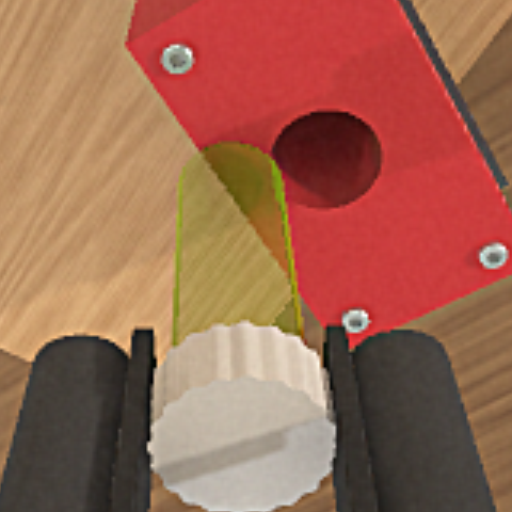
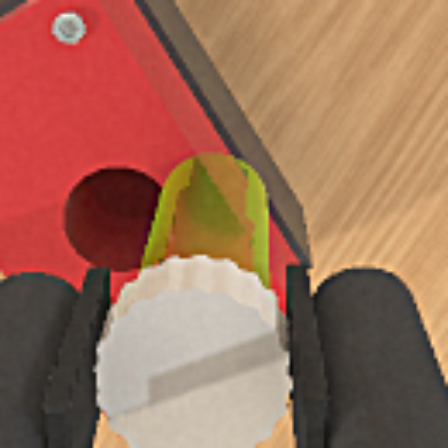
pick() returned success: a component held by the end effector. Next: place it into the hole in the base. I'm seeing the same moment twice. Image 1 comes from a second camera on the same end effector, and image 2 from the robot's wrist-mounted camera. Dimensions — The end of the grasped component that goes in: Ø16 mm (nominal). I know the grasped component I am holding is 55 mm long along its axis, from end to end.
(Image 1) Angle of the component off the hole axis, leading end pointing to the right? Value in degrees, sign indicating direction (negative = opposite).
-1
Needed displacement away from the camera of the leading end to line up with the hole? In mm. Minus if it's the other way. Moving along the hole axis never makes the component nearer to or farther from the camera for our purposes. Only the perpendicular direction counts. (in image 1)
-2
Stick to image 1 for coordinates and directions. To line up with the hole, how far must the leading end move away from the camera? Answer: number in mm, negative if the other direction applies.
-2
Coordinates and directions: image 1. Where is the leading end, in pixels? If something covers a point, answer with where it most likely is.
[230, 185]
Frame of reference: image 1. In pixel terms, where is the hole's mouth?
[325, 161]
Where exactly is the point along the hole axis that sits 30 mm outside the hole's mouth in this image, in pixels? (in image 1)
[347, 272]
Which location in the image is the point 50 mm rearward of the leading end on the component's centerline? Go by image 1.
[241, 417]
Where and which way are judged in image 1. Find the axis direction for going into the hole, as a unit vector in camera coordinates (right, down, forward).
[0.01, -0.49, 0.87]
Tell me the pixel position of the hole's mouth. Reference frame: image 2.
[119, 220]
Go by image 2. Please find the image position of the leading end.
[214, 202]
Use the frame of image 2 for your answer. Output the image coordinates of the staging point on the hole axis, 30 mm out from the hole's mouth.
[93, 306]
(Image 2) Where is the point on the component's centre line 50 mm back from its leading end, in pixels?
[195, 358]
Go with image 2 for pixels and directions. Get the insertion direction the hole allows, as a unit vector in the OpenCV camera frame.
[0.00, -0.28, 0.96]
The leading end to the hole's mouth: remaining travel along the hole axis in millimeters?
1 mm
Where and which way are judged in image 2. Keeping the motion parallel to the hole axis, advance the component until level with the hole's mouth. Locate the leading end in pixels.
[214, 198]
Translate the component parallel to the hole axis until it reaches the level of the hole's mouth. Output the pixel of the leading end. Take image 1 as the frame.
[230, 181]
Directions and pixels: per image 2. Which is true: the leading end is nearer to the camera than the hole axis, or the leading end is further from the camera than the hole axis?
Nearer
